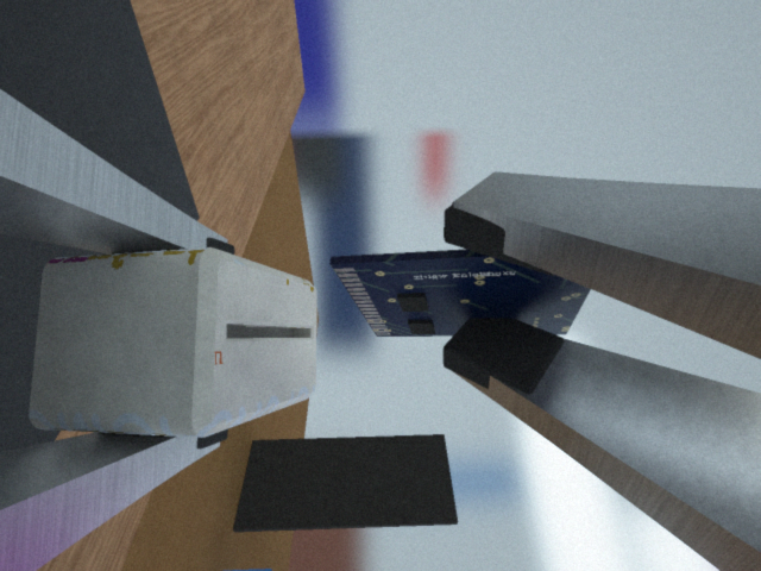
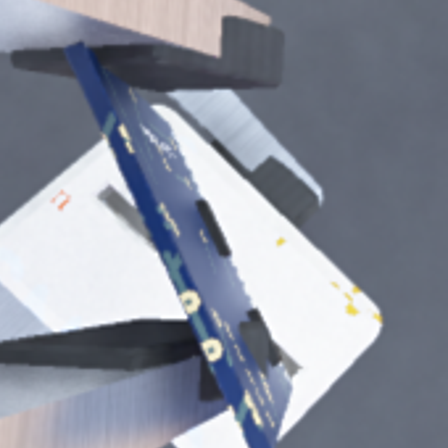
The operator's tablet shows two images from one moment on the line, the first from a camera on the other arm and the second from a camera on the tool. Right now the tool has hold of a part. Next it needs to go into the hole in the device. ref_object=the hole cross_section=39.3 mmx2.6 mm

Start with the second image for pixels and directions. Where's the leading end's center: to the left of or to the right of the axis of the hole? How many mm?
5.0 mm right
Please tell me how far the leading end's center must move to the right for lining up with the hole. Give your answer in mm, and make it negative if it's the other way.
-5.0
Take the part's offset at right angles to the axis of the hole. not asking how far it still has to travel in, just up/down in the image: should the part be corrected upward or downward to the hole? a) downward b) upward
a
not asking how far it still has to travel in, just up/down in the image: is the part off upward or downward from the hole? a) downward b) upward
b
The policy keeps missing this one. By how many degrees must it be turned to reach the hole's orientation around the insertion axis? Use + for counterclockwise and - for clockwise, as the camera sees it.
19.4°
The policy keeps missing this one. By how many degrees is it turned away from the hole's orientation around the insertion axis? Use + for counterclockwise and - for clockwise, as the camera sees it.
-19.4°
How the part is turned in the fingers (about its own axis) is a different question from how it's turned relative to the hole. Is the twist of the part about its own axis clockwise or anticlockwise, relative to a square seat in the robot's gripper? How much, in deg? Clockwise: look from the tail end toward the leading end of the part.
26.7° anticlockwise
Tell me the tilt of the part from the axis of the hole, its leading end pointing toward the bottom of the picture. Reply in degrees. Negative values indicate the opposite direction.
0.0
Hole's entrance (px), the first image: (279, 332)
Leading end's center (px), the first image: (357, 304)
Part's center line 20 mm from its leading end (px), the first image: (450, 301)
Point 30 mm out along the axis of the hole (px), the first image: (412, 330)
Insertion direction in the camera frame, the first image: [-0.98, 0.04, 0.22]
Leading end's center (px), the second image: (225, 257)
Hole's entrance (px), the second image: (199, 283)
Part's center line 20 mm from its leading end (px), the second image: (205, 254)
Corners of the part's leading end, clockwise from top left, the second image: (158, 129), (170, 124), (293, 387), (281, 393)
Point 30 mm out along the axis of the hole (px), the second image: (165, 285)
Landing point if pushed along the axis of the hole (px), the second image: (238, 259)
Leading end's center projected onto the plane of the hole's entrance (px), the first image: (282, 306)
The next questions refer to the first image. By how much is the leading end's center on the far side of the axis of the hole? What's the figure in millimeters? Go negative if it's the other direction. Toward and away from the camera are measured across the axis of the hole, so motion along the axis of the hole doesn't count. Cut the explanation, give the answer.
1.6
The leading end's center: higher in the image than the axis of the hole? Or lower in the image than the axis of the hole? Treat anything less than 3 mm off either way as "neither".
Higher
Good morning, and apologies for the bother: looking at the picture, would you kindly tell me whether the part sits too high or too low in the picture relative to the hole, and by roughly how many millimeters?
Too high, by 5.8 mm
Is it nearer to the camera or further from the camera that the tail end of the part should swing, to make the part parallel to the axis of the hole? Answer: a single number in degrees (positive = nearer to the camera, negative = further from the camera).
0.0
